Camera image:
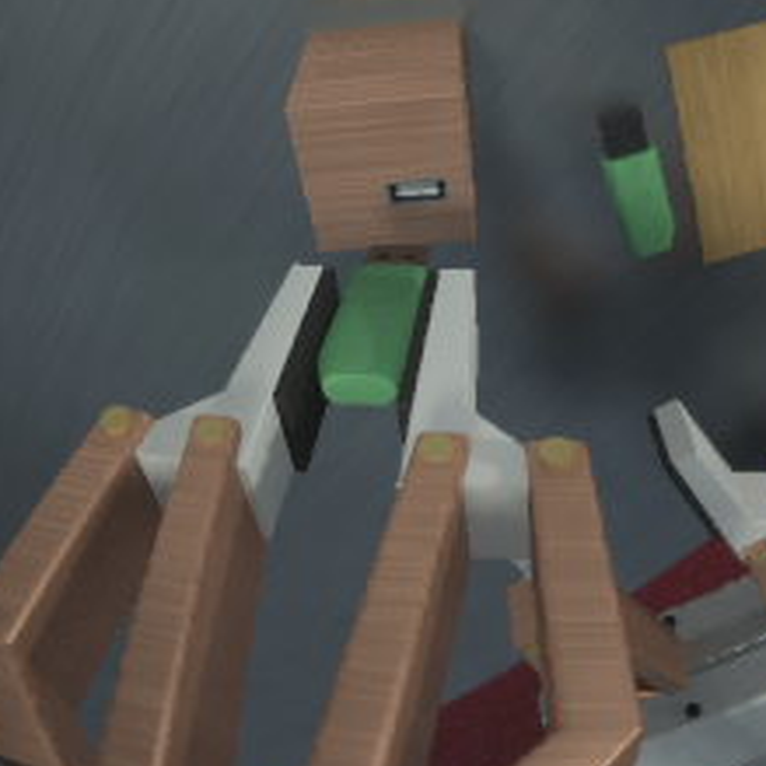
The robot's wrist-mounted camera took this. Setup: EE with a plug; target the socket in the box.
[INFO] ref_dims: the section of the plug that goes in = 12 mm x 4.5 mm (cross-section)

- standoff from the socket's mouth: 26 mm
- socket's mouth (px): (417, 191)
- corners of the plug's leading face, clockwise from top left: (371, 244), (430, 244), (431, 264), (373, 263)
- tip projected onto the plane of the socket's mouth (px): (405, 179)
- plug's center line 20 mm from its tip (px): (386, 302)
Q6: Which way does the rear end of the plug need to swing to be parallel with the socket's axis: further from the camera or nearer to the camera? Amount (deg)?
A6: further, 15°
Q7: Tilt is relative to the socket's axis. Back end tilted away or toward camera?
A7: toward
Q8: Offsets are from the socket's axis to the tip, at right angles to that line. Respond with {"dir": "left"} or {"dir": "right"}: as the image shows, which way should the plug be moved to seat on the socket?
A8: {"dir": "right"}
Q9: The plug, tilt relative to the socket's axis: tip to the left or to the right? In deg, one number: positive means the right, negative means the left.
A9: 7
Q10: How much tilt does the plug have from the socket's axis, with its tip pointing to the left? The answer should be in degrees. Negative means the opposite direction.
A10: -7
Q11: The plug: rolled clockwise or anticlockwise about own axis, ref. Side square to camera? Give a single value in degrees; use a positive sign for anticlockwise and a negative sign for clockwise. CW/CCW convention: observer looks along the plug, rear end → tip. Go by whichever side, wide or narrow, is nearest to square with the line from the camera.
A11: 20
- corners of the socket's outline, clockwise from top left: (388, 184), (443, 180), (445, 198), (391, 202)
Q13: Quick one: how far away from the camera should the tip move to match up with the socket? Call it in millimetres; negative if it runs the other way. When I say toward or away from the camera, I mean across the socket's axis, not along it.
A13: 3
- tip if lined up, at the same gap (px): (414, 267)
